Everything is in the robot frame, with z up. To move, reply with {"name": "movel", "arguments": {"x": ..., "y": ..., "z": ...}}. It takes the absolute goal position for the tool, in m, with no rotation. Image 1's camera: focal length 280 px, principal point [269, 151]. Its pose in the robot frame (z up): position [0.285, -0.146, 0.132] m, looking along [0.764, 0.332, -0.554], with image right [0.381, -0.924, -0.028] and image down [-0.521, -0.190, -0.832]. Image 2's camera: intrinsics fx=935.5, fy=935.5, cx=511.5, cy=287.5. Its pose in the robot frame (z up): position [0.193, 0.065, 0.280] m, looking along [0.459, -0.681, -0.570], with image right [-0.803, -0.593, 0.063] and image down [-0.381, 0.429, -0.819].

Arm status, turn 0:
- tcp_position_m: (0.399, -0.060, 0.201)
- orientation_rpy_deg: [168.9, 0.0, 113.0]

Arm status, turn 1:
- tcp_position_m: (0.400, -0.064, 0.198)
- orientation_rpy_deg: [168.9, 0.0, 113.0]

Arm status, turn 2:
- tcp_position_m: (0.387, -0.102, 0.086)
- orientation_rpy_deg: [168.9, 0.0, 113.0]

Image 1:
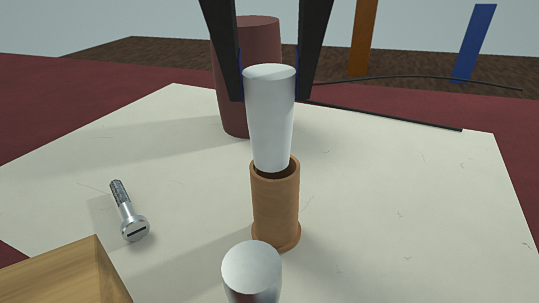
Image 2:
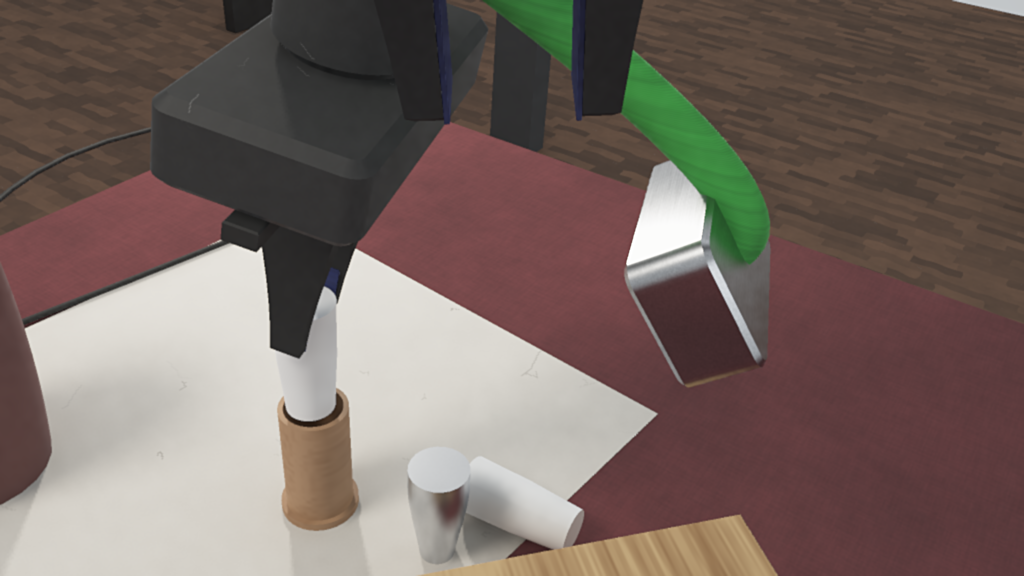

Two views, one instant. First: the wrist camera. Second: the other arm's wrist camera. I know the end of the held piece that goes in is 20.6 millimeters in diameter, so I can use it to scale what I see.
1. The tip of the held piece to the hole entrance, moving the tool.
{"name": "movel", "arguments": {"x": 0.387, "y": -0.103, "z": 0.084}}
